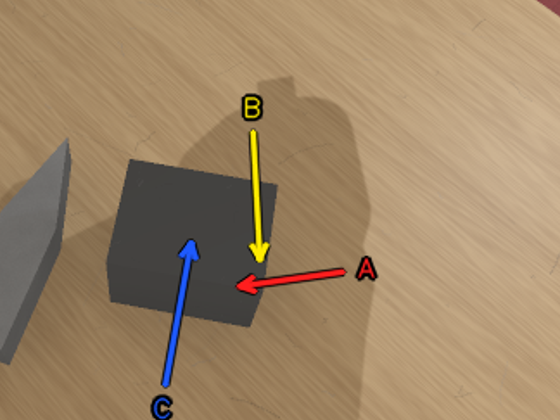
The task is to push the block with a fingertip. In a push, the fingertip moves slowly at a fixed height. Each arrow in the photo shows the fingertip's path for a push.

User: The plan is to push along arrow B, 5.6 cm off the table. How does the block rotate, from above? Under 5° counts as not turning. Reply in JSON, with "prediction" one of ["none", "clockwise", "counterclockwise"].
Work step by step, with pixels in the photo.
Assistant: The push goes from (253, 132) to (259, 259).
In the photo, it goes mostly down.
The center of mass is at (191, 245). Projected to the push's height, it's at (193, 227).
The push's line passes right of the center of mass.
Pushing down, right of the center of mass, turns it clockwise.
Answer: {"prediction": "clockwise"}
